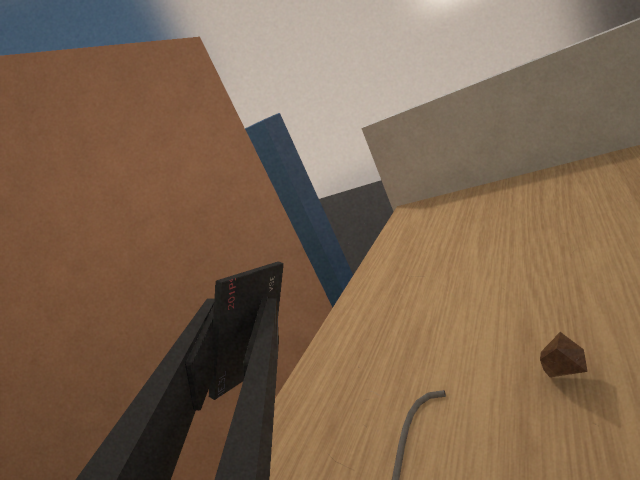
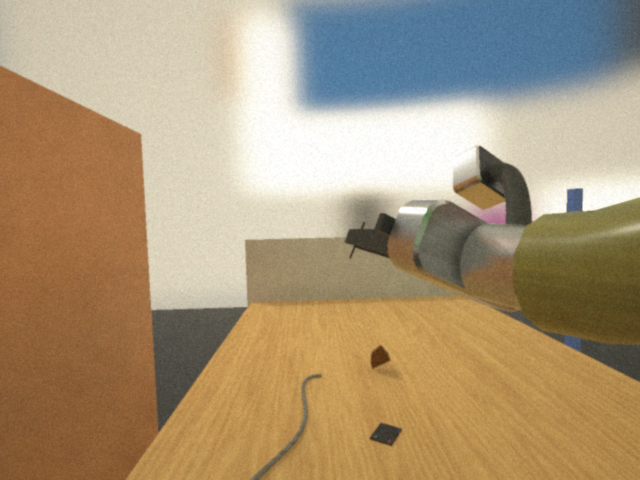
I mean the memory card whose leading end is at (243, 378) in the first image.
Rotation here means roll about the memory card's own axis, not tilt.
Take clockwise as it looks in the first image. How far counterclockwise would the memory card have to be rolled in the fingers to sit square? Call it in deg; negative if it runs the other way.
31
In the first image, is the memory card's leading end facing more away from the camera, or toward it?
Away
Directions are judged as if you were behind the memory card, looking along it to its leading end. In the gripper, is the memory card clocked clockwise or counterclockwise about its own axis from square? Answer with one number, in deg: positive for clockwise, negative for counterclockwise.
31
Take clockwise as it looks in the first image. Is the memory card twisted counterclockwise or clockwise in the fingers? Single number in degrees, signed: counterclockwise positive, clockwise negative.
-31
